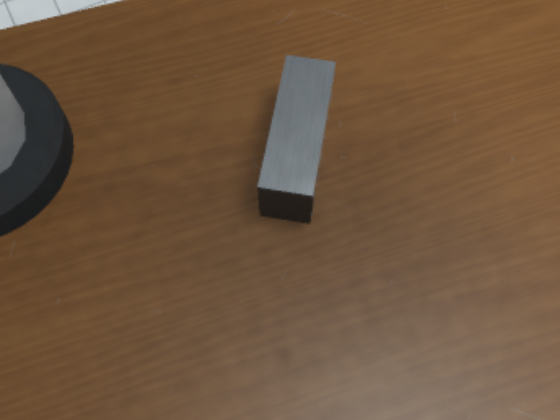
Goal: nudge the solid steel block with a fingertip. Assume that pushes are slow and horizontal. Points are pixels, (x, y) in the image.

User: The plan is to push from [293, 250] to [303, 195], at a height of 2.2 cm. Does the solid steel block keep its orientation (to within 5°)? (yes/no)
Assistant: yes
